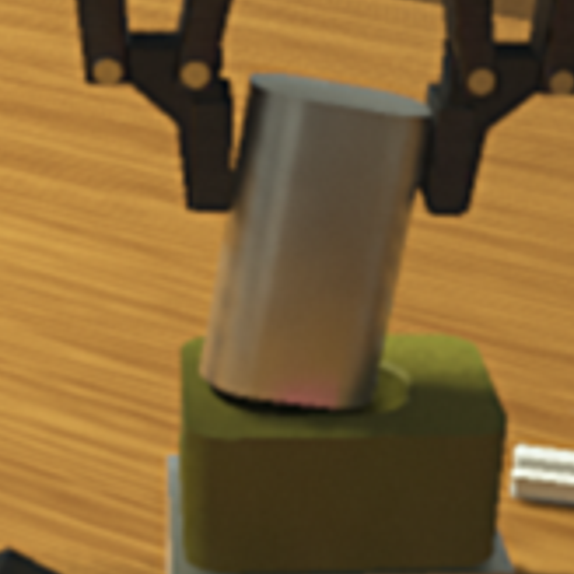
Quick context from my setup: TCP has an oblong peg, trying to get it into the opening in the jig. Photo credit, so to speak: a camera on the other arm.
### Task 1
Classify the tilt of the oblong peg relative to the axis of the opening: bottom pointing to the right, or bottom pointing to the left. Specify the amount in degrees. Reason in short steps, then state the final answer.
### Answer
Bottom at [287, 381]
50 mm back along its center line: [334, 134]
If it were straight, that would be at [297, 136]
The difference has a component of 37.0 px to the right
At about 5.45 px/mm, that's 37.0 / 5.45 = 6.8 mm
Its top leans asin(6.8 / 50) = 8° that way, so its bottom points to the left
=> Left, 8 degrees
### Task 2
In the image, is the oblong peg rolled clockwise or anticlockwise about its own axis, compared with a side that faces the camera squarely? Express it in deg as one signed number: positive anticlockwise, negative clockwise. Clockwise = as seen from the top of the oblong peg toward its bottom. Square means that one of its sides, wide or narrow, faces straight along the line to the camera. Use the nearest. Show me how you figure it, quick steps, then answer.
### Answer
Across its bottom, its midline runs from [200, 370] to [372, 392]
Square to the camera, that would run from [201, 365] to [373, 397]
So it's rolled about 9° anticlockwise
=> 9
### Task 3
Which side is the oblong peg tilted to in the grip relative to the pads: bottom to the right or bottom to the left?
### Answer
Left
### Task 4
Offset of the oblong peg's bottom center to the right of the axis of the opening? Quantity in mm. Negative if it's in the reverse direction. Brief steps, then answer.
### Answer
Bottom at [287, 381], opening at [312, 383]
Gap along the axis ≈ 2.9 mm
Pushed straight in, it lands at [287, 394]
Its miss has a component of 24.8 px to the left
Scale that way ≈ 5.06 px/mm
Offset = 24.8 / 5.06 = 4.9 mm
=> -4.9
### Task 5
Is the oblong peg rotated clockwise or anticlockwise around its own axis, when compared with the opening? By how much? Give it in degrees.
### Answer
0 degrees
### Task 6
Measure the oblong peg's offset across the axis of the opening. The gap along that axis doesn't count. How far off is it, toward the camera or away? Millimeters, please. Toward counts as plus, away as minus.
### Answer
+5.3 mm
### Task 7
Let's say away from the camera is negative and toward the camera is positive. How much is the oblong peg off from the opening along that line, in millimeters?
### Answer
+5.3 mm
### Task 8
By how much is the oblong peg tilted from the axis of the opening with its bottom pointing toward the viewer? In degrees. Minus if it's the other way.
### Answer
5
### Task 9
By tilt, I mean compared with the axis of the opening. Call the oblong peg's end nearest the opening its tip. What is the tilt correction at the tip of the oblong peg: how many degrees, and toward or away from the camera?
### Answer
5° away from the camera
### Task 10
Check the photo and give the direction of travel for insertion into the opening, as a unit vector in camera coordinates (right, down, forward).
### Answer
[-0.07, 0.89, 0.44]
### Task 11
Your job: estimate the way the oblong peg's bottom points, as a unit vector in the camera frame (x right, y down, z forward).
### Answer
[-0.20, 0.92, 0.34]
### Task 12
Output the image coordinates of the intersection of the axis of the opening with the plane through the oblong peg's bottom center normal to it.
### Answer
[313, 370]
